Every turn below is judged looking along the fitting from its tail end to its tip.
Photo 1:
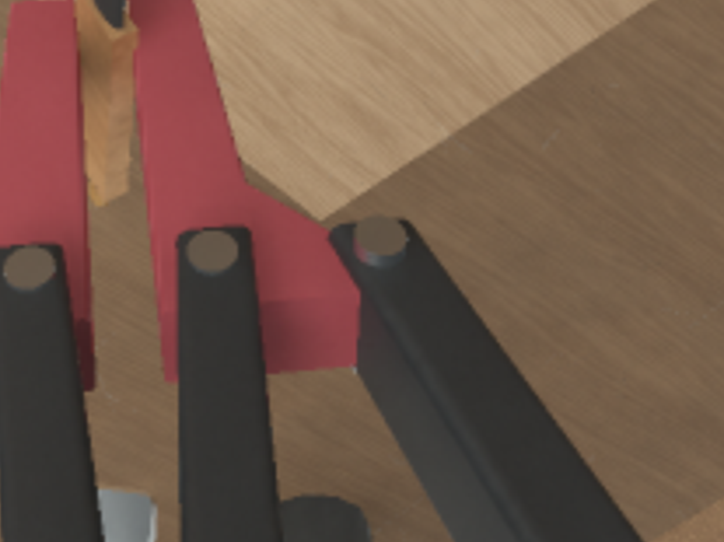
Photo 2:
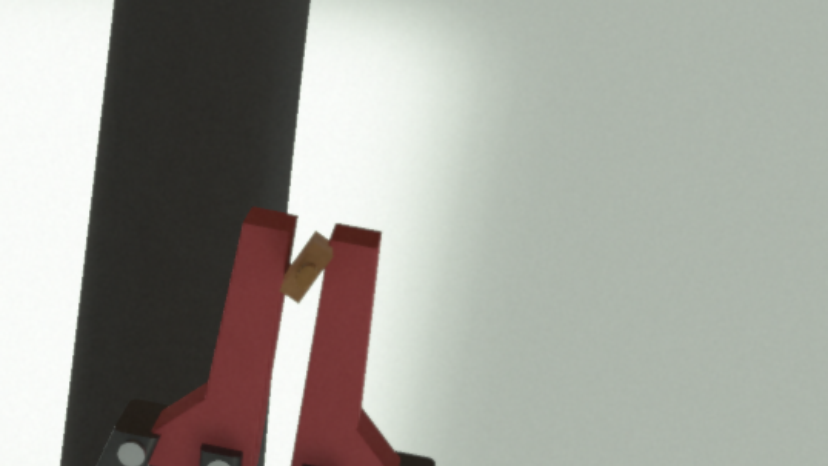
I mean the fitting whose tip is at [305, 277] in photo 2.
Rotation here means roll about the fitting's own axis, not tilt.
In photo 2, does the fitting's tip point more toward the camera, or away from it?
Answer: toward

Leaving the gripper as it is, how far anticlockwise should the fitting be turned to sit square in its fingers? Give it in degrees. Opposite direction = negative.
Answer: -25
